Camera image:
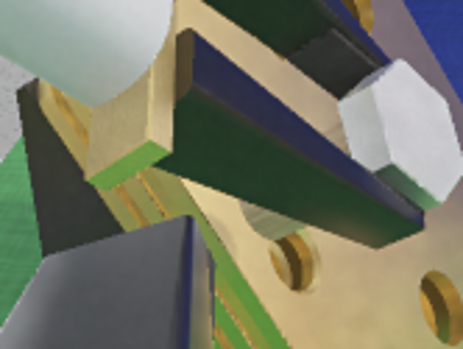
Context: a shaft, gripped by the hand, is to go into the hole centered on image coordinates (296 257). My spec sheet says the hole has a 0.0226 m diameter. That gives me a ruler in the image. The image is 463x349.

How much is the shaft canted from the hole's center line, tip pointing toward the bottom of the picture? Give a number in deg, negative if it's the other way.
0
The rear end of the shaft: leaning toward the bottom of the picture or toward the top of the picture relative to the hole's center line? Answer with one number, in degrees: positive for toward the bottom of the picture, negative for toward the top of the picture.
0
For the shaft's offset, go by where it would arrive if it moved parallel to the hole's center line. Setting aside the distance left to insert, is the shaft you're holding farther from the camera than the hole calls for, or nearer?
Nearer
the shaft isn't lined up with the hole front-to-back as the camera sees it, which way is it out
forward, toward the camera
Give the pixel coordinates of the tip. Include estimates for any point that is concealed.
(264, 204)
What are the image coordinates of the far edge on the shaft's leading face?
(285, 196)
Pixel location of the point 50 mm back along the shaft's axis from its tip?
(401, 139)
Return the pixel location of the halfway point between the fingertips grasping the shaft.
(394, 164)
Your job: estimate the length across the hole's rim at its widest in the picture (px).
66 px
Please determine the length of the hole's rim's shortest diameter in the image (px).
41 px
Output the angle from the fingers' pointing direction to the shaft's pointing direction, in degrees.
87 degrees
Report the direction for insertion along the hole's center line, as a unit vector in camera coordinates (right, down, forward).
[-0.67, 0.29, 0.69]
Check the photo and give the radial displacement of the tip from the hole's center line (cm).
3.47 cm
